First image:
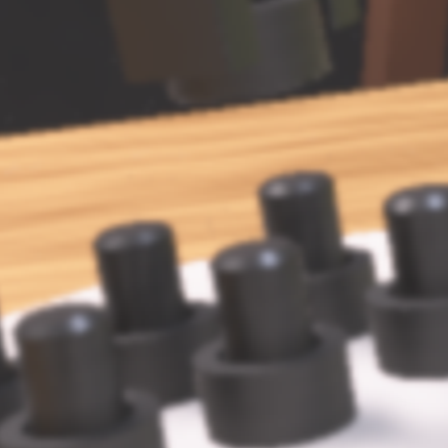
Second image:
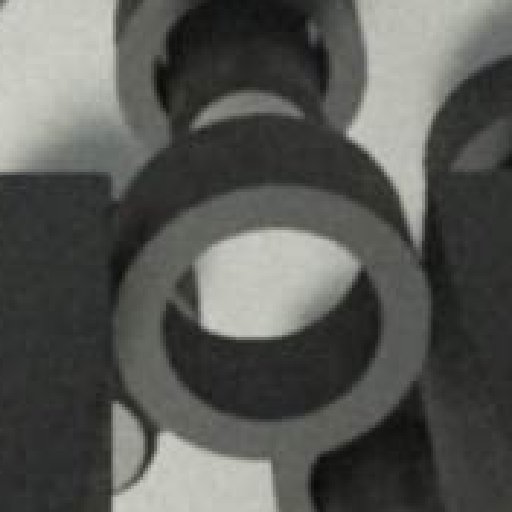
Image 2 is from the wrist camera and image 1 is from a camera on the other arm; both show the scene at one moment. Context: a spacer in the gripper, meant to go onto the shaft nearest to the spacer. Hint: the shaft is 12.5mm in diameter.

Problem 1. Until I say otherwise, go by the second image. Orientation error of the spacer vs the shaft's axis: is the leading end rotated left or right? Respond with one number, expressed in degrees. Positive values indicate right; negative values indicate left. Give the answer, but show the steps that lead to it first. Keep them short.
Leading end at (258, 247)
10 mm back along its center line: (271, 320)
If it were straight, that would be at (266, 320)
The difference has a component of 4.4 px right
At about 15.12 px/mm, that's 4.4 / 15.12 = 0.3 mm
Its back end leans asin(0.3 / 10) = 2° that way, so its leading end points left
So: -2
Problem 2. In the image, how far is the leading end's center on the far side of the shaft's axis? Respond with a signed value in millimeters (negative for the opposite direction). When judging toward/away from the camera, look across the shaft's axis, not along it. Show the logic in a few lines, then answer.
The second image: leading end at (258, 247), shaft at (250, 150)
The first image: leading end at (249, 84), shaft at (252, 247)
Let g be the gap along the axis, d the offset away from the second image's camera, and s the offset to the right in the second image
s ≈ -0.3 mm
In the second image it looks 6.8 mm out along the axis: 0.45 g + 0.89 d = 6.8
In the first image it looks 21.0 mm out along the axis: 0.97 g + 0.09 d - 0.21 s = 21.0
Solving: g = 21.9 mm, d = -3.4 mm
So: -3.4
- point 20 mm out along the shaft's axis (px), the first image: (227, 100)
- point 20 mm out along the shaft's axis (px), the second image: (266, 276)
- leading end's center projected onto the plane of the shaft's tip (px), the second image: (241, 111)
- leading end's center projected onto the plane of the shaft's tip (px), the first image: (277, 245)
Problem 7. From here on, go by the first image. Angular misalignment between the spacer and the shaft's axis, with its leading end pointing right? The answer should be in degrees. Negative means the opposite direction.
+1
